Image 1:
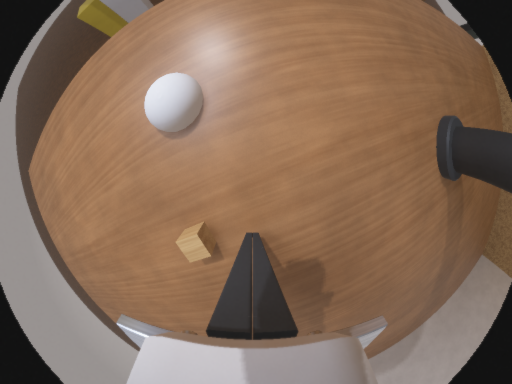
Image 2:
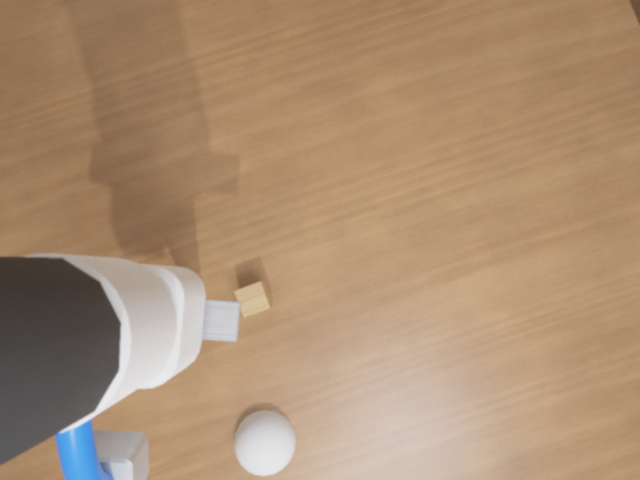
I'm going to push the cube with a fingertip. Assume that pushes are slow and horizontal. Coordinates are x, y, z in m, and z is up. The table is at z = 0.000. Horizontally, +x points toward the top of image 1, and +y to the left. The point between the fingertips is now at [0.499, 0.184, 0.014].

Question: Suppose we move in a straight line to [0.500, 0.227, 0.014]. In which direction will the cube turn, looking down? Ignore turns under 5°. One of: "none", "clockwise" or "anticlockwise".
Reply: anticlockwise

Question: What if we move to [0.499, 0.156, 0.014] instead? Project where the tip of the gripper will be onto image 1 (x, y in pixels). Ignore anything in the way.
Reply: [288, 237]
